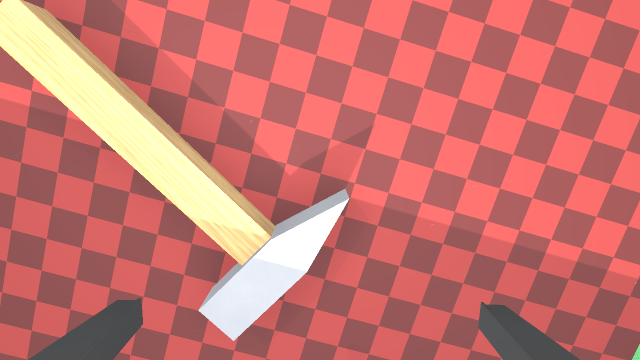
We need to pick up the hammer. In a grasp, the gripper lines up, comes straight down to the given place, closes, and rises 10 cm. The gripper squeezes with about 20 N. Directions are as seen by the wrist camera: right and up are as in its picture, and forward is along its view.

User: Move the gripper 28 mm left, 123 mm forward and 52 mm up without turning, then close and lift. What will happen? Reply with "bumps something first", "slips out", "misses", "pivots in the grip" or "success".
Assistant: bumps something first
